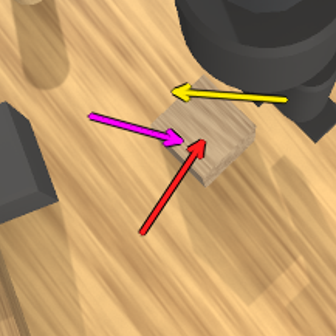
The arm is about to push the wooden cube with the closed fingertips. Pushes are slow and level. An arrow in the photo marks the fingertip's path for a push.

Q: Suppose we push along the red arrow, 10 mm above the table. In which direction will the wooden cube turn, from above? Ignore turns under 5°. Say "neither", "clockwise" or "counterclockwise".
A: neither

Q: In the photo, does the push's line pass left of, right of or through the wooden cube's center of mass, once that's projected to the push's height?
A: Through it

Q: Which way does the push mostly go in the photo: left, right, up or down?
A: up

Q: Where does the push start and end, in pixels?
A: From [142, 232] to [201, 142]
